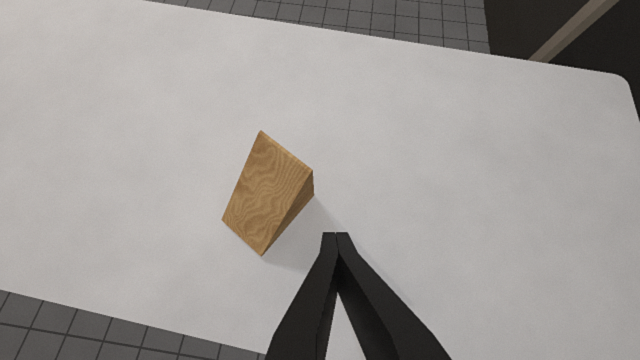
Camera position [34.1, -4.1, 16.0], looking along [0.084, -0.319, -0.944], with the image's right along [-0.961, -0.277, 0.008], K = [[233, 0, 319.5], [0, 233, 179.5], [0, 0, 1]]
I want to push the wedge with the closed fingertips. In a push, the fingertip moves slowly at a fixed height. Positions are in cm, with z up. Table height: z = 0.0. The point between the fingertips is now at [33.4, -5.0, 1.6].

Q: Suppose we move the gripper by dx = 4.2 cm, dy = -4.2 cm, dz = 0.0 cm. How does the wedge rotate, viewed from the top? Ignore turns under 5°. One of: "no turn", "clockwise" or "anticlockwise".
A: anticlockwise

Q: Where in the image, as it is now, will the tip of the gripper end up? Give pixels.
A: [290, 168]

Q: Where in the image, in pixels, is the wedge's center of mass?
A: [272, 192]

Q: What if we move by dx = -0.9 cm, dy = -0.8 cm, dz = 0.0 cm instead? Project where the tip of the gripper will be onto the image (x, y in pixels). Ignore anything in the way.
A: [352, 240]
